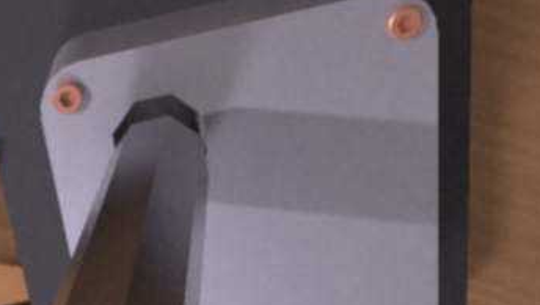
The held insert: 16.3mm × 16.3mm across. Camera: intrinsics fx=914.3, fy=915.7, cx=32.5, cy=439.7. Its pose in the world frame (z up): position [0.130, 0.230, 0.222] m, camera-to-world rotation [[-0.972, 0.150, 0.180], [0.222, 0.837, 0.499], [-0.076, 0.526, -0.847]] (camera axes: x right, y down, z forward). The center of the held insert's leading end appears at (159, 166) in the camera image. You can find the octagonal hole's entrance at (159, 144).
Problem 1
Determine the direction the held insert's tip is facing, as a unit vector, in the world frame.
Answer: [-0.11, 0.00, -0.99]
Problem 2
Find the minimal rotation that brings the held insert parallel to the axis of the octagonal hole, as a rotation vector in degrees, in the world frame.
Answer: [0, -6, 0]
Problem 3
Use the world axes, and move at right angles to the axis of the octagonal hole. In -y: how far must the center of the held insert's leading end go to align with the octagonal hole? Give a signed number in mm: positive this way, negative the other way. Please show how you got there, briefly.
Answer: Move right ≈ 0.4 mm, along [-0.97, 0.22, 0.00]
Move down in the image ≈ -1.4 mm, along [0.22, 0.97, 0.00]
y: 0.4 × 0.22 + -1.4 × 0.97 = -1.3 mm
Answer: 1.3
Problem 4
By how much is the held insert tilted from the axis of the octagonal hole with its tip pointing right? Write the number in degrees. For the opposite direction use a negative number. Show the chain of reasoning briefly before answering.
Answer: Tip at (159, 166)
50 mm back along its center line: (133, 279)
If it were straight, that would be at (175, 271)
The difference has a component of 40.3 px left
At about 7.72 px/mm, that's 40.3 / 7.72 = 5.2 mm
Its rear end leans asin(5.2 / 50) = 6° that way, so its tip points right
Answer: 6
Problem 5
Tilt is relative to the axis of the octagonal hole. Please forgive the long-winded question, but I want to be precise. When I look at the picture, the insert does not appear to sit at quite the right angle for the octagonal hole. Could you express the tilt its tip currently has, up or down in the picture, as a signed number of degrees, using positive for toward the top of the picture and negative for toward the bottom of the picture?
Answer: +2°
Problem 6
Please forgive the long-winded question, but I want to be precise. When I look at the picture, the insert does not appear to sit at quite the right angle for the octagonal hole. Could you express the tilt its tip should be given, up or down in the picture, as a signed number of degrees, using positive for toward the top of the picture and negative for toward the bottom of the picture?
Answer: -2°
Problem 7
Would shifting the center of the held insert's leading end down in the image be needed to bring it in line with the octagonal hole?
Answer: No
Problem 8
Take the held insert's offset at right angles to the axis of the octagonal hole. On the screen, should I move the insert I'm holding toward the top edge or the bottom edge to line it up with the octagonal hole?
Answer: top
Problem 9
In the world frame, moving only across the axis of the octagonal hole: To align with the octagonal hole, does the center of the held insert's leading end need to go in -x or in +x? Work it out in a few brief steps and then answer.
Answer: Move right ≈ 0.4 mm, along [-0.97, 0.22, 0.00]
Move down in the image ≈ -1.4 mm, along [0.22, 0.97, 0.00]
x: 0.4 × -0.97 + -1.4 × 0.22 = -0.7 mm
Answer: -x
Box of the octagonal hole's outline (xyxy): [113, 95, 206, 190]
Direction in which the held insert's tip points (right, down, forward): [0.18, -0.54, 0.82]
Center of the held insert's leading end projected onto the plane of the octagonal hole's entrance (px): (156, 151)
